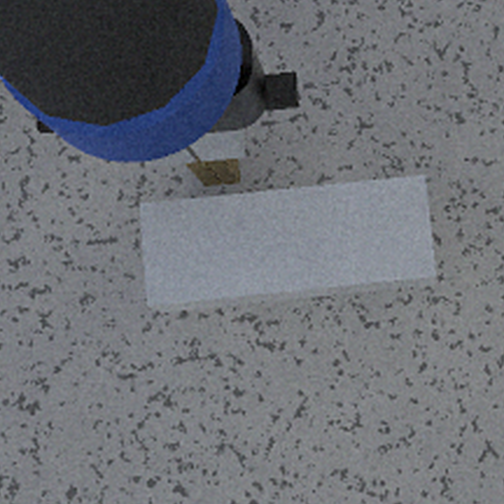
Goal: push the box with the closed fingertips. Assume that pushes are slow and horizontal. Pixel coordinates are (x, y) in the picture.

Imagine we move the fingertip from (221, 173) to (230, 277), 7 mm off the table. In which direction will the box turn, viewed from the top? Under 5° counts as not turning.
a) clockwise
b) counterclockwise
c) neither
b
